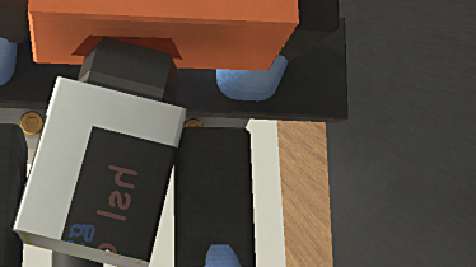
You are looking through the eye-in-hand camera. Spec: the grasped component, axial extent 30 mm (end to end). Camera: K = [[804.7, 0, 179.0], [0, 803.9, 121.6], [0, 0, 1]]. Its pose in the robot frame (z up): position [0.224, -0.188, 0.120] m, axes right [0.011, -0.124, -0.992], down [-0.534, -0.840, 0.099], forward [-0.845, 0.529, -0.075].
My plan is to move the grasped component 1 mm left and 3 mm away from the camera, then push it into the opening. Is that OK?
No. Tilt the grasped component's back end 13.8 deg right, pivoting on its tip. Then make that move, and push it straight in.
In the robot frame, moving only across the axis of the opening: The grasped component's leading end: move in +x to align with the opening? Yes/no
No
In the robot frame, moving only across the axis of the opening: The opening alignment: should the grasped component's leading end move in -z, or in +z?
+z
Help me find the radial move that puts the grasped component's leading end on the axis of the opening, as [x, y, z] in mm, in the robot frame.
[-2.5, 0.8, 1.1]
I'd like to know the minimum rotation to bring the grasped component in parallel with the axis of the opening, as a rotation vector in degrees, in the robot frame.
[13, -4, 0]
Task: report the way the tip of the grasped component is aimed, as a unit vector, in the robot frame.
[0.24, 0.91, -0.34]
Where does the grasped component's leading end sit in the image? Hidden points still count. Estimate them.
[136, 51]
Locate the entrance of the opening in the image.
[128, 47]
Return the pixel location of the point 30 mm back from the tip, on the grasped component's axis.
[82, 251]
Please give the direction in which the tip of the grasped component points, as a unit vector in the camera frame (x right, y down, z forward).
[0.23, -0.92, 0.31]
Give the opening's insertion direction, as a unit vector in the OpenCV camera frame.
[-0.01, -0.95, 0.30]
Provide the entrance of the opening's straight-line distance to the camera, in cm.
12.2 cm
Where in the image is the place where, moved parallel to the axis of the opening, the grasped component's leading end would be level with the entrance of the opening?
[136, 40]
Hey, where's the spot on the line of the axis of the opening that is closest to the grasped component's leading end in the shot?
[128, 58]
